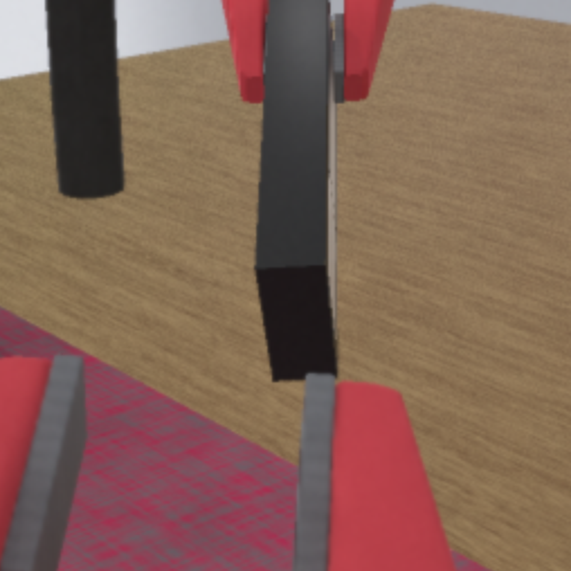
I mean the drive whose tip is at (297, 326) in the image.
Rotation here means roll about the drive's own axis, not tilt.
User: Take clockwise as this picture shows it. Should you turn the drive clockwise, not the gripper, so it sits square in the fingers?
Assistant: yes
